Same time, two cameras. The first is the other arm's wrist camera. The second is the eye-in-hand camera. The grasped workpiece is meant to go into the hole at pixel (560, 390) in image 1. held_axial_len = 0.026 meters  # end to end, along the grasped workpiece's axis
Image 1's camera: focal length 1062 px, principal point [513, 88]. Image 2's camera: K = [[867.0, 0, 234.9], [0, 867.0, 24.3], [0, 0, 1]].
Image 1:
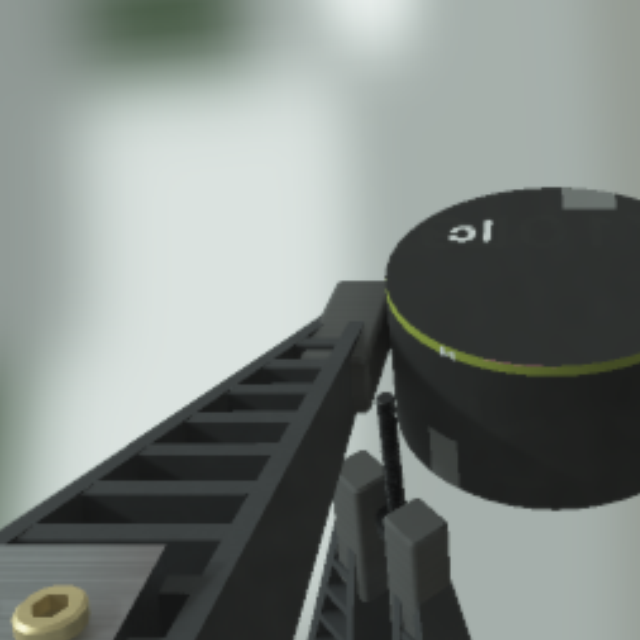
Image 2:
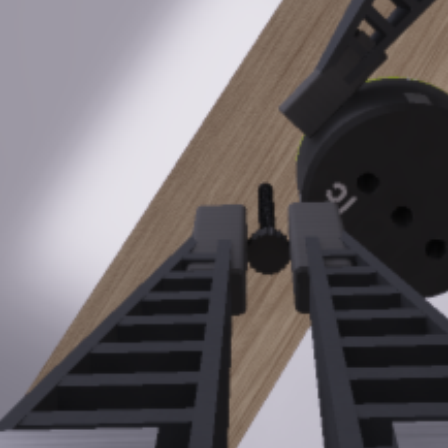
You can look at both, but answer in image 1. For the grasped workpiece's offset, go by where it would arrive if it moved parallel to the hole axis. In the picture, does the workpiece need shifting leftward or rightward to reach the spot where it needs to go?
It needs shifting rightward.
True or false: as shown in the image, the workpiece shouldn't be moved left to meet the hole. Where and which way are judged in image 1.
True
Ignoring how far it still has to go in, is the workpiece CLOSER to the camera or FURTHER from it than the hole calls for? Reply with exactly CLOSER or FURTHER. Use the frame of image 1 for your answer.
FURTHER
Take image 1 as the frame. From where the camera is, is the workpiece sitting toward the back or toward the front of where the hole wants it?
back
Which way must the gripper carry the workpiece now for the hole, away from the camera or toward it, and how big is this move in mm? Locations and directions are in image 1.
Toward the camera, 15.0 mm.
